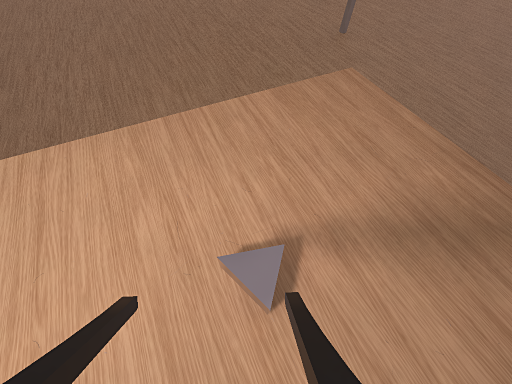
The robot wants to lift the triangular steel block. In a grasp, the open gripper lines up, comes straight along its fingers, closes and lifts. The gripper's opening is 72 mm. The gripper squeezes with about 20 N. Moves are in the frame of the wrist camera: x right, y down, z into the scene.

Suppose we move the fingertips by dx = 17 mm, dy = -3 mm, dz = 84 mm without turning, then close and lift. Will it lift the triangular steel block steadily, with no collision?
No.

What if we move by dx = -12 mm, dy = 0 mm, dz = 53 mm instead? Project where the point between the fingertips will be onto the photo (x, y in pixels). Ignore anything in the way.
(209, 264)

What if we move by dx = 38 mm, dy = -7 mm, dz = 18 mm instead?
(284, 271)

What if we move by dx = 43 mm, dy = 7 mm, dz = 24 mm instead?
(291, 293)

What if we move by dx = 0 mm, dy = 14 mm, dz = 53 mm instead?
(226, 284)

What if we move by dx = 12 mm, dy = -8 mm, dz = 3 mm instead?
(237, 280)

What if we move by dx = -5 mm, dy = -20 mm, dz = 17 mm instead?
(208, 249)

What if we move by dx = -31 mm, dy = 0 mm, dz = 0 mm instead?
(150, 300)

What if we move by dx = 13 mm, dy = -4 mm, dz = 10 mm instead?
(239, 284)
